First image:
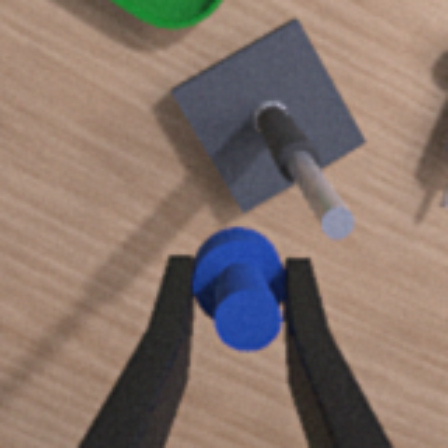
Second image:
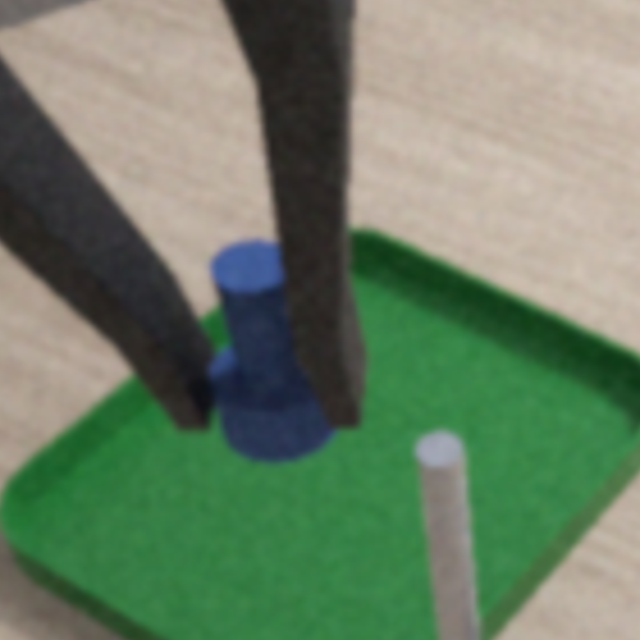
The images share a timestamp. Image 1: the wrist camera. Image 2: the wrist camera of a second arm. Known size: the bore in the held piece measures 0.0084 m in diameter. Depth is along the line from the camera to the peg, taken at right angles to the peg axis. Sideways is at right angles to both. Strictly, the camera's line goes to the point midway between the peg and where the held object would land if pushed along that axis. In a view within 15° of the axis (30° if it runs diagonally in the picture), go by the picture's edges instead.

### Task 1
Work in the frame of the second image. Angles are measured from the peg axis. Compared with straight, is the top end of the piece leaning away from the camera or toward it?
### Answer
Away
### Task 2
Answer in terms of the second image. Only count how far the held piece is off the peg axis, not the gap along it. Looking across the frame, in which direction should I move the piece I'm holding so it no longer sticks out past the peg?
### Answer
To the right.
